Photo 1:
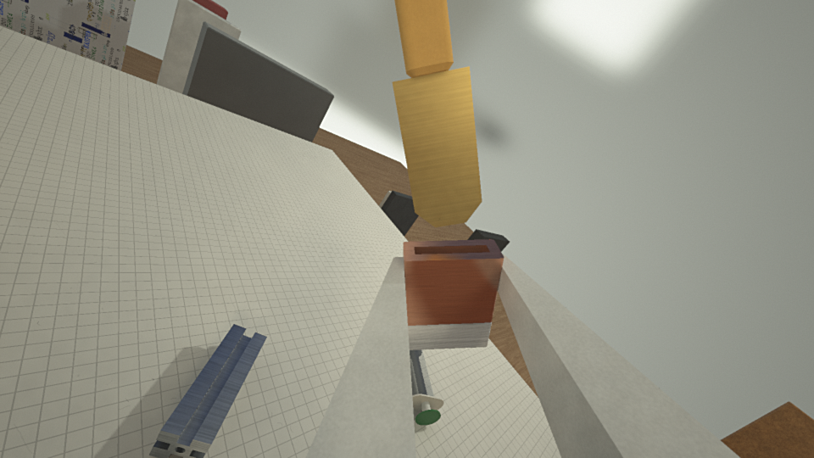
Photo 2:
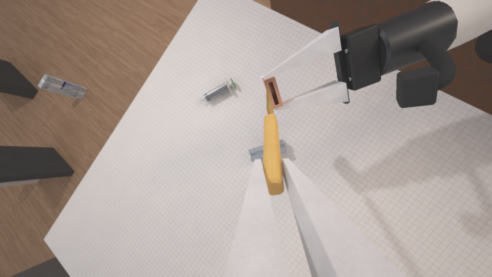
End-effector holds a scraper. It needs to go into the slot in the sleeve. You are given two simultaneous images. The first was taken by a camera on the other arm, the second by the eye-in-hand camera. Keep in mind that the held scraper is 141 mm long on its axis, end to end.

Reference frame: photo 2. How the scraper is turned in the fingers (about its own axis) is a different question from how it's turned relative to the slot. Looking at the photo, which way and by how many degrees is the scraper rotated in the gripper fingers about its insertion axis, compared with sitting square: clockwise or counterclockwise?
counterclockwise, 19°
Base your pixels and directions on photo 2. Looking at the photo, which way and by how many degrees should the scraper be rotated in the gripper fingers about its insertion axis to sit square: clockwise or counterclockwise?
clockwise, 19°
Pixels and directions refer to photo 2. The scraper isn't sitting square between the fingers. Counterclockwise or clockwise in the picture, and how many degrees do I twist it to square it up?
Clockwise, 19°
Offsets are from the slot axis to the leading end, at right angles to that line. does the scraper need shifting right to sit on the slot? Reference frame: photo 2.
yes
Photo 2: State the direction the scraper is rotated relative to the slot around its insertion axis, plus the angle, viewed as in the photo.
clockwise, 3°
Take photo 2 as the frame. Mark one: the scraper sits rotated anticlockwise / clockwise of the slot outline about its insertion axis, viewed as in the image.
clockwise
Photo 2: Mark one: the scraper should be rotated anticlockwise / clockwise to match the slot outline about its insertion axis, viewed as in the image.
anticlockwise
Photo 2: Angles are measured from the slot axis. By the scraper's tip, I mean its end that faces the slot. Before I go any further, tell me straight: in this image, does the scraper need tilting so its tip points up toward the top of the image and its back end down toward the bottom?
No
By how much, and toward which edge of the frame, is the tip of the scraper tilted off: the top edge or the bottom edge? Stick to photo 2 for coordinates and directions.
12° toward the top edge
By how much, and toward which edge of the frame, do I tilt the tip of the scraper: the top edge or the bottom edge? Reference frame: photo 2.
12° toward the bottom edge
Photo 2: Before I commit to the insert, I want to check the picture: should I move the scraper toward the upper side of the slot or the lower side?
Move it toward the upper side in the picture.
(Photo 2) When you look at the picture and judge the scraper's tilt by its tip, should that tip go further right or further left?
The tip should go further left.
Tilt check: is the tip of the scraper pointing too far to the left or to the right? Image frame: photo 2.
right
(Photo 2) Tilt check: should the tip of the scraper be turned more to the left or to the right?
left
